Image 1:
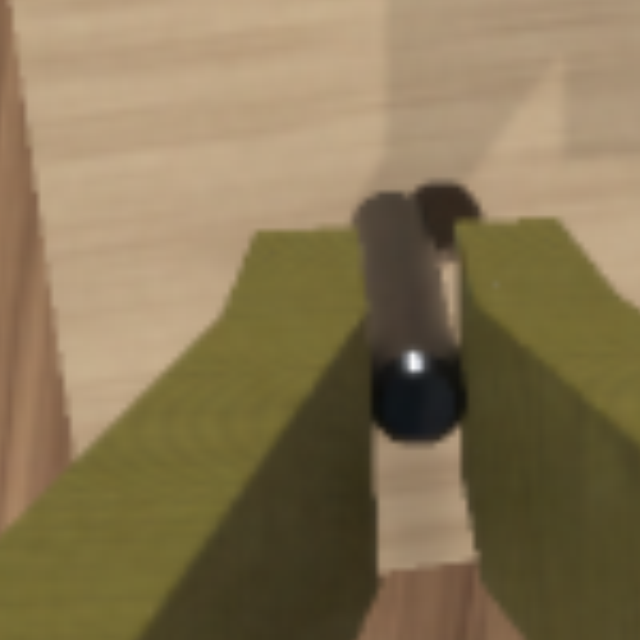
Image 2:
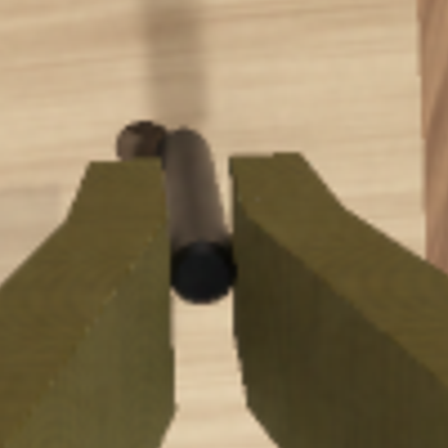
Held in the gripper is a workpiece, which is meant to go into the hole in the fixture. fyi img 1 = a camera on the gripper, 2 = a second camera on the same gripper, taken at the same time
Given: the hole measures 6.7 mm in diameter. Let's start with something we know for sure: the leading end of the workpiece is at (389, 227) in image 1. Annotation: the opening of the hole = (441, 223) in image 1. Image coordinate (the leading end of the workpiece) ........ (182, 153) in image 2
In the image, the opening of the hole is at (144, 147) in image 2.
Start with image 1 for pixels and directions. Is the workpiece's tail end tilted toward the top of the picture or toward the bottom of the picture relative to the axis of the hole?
Down
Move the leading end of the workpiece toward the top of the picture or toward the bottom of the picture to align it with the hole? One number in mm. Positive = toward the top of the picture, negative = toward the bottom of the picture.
0.2
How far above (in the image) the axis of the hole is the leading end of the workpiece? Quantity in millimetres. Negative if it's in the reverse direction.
-0.2
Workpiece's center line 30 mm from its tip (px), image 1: (410, 358)
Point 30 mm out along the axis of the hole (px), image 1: (487, 268)
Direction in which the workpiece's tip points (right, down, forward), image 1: [-0.01, -0.42, 0.91]
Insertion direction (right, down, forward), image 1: [-0.04, -0.24, 0.97]
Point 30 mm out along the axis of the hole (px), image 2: (142, 288)
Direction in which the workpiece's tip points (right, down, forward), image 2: [-0.01, -0.42, 0.91]
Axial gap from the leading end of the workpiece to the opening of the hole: 1.8 mm
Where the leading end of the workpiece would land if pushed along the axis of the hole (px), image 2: (182, 146)
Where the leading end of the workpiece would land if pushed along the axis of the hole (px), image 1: (387, 225)
